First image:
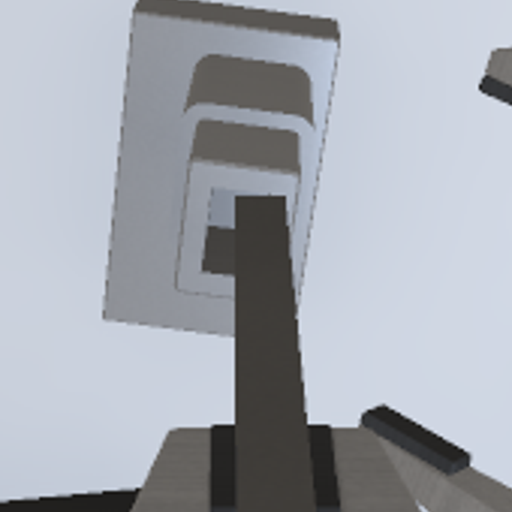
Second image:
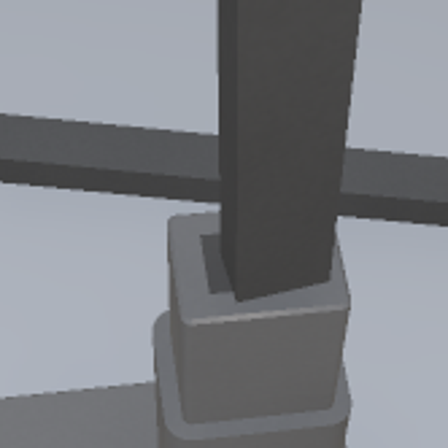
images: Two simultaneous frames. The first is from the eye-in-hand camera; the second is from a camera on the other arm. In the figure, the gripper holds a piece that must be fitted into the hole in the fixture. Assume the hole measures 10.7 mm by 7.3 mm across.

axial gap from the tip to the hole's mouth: 2.0 mm
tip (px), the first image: [259, 233]
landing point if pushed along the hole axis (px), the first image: [259, 227]
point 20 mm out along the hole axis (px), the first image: [231, 291]
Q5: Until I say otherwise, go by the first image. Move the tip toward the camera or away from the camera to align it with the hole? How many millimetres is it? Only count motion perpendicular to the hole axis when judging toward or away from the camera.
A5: away, 1.0 mm
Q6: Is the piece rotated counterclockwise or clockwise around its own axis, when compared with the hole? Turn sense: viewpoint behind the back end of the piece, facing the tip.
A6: counterclockwise
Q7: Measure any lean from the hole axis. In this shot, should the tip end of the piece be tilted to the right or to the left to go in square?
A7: It should be tilted to the right.
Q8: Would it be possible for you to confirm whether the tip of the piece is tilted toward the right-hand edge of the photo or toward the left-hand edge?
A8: It is tilted toward the left-hand edge.
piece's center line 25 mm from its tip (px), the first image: [263, 315]
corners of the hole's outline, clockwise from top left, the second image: [200, 235], [305, 225], [317, 283], [209, 294]
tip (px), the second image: [274, 267]
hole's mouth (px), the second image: [258, 259]
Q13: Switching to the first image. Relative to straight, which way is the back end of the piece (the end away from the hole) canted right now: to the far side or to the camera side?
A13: Far side
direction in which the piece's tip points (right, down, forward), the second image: [-0.01, 0.42, 0.91]
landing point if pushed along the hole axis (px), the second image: [273, 280]
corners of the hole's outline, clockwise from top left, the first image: [211, 187], [272, 195], [260, 279], [200, 271]
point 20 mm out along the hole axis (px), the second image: [267, 117]
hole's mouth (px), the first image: [236, 234]
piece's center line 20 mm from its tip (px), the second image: [281, 130]
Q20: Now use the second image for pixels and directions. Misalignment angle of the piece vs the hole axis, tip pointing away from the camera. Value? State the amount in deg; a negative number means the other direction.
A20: 2
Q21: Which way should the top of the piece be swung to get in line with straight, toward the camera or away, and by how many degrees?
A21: Away from the camera, 2°
